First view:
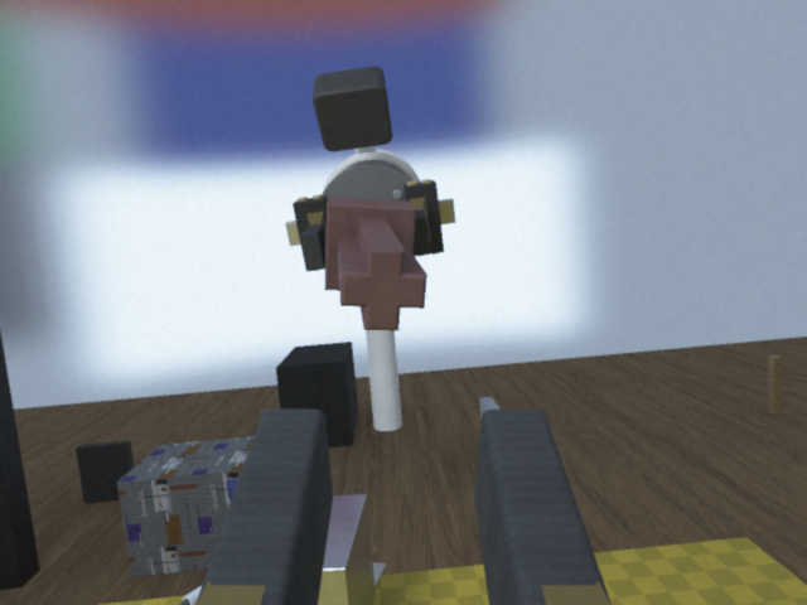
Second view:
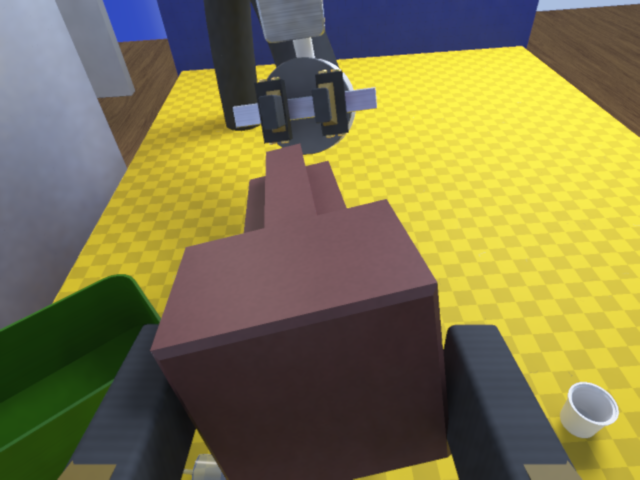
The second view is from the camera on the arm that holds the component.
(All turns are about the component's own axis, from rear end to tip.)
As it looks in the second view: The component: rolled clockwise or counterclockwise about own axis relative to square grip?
Counterclockwise
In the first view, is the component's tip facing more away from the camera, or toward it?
Toward
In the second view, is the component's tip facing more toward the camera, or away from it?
Away
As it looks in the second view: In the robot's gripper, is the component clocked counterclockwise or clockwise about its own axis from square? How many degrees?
Counterclockwise, 12°
